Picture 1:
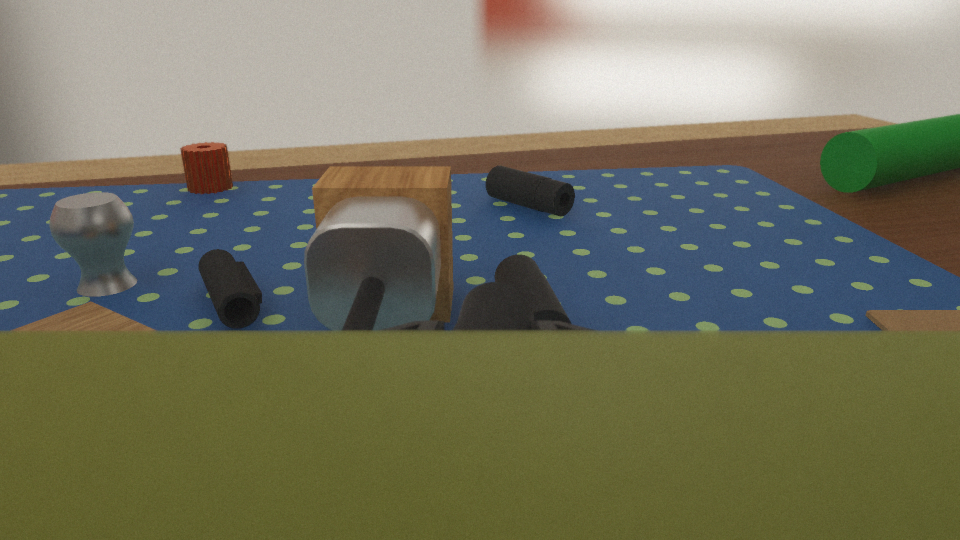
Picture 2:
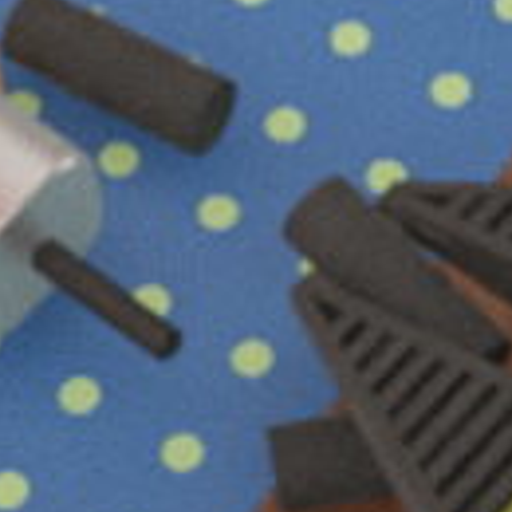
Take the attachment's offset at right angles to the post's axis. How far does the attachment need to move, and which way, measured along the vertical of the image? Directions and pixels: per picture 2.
32.6 mm toward the bottom
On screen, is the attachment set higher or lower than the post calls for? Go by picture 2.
higher
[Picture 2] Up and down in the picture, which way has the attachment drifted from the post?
Up
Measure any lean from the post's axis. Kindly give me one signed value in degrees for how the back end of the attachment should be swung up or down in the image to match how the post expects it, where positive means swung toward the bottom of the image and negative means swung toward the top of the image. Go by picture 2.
-9°
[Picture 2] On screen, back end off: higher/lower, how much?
Lower, 9°
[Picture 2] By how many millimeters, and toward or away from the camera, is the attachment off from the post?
1.9 mm away from the camera.
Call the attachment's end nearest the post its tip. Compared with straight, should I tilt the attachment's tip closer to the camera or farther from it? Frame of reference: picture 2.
Farther from the camera.
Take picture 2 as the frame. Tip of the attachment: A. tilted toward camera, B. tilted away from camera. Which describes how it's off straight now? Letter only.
A
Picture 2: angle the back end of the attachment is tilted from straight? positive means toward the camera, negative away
-3°
